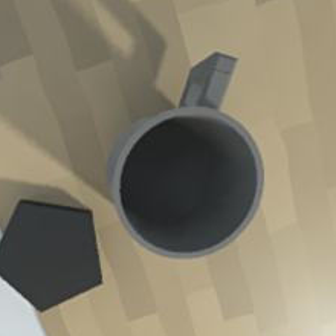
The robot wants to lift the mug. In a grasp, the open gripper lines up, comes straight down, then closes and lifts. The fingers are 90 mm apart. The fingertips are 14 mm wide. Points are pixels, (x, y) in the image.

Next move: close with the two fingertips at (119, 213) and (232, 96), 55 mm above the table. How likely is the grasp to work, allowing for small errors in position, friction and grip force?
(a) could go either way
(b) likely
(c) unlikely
a
